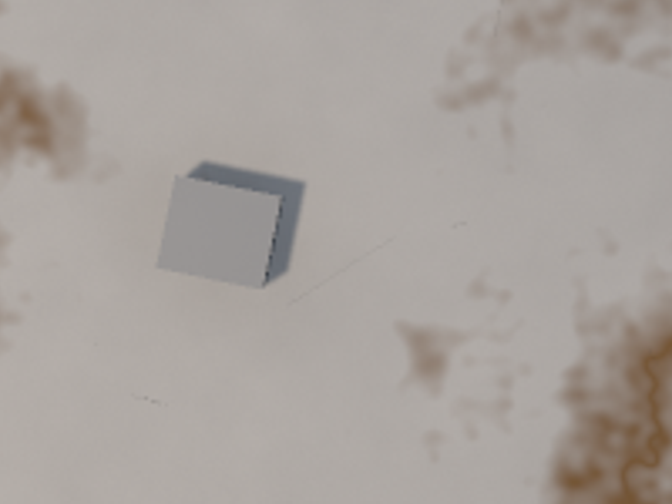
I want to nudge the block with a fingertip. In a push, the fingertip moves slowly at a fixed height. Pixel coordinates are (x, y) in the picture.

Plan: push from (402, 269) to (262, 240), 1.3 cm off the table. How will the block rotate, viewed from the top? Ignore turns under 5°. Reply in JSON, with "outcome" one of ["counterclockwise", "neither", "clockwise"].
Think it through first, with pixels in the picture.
In the picture, it goes mostly left.
The center of mass is at (222, 231).
The push's line passes through the center of mass.
Pushing left, through the center of mass, slides it with almost no turn.
Answer: {"outcome": "neither"}
